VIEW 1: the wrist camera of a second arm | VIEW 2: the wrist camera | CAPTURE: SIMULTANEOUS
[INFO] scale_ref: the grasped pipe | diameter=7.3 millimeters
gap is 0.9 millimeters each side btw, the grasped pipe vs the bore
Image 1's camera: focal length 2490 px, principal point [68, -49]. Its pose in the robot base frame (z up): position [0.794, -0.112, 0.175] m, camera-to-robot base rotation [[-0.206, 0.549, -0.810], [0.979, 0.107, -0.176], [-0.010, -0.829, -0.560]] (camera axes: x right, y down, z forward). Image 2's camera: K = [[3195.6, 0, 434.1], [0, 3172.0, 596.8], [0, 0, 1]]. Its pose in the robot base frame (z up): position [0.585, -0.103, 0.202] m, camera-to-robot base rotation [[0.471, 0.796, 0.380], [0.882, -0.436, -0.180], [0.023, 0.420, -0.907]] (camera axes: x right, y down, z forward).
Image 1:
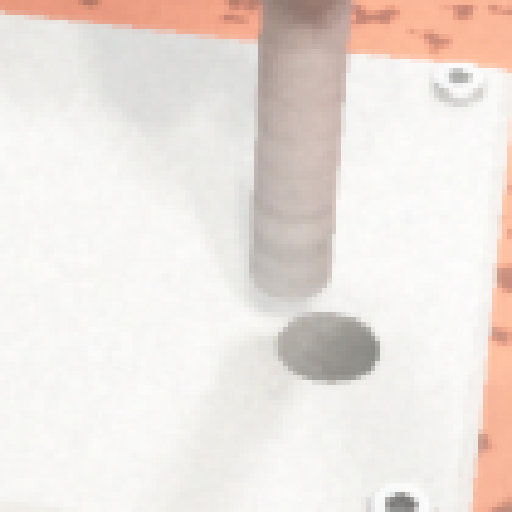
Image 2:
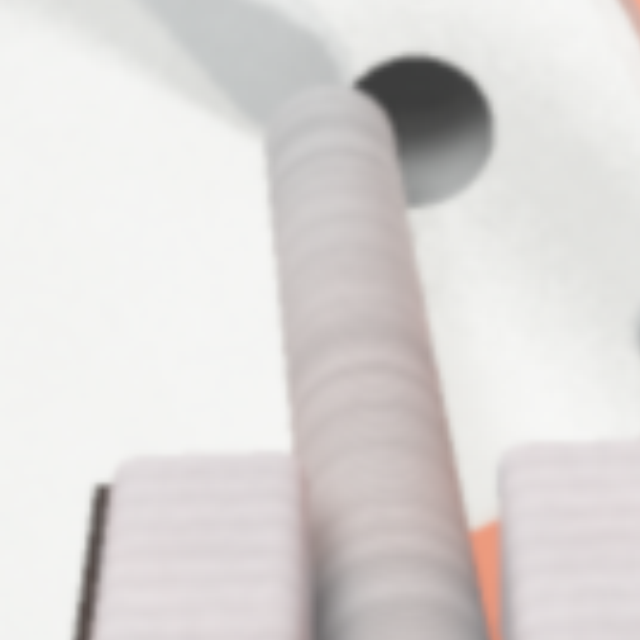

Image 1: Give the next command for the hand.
Swing the grasped pipe's rear end 6° away from the camera, pivoting on its tip. Move the grasped pipe 0.4 cm right and 0.3 cm toward the camera. Then guide it straight in.

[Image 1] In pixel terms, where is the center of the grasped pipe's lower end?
[290, 269]

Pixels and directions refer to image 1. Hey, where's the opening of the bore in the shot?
[328, 347]

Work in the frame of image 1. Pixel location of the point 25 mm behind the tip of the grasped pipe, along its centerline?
[303, 56]

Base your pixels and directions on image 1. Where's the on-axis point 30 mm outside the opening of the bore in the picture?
[346, 72]

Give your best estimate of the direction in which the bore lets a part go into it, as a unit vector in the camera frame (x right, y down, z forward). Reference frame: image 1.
[0.01, 0.83, 0.56]

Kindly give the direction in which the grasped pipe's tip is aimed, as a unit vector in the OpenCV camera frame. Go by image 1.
[0.01, 0.77, 0.64]

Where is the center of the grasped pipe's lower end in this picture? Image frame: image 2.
[328, 146]

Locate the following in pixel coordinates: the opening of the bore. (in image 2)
[415, 131]

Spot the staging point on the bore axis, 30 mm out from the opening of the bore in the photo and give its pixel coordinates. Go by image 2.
[425, 306]

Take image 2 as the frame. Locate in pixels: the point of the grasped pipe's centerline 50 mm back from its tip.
[390, 575]

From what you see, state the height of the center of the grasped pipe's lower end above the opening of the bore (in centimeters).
0.6 cm

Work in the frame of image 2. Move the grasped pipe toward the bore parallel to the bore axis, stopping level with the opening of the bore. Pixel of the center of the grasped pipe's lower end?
[329, 118]

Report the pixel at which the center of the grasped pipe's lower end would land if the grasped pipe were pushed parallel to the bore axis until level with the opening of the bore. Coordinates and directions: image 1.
[287, 317]

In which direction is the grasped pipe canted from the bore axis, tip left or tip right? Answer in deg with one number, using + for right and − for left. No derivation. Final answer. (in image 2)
-3
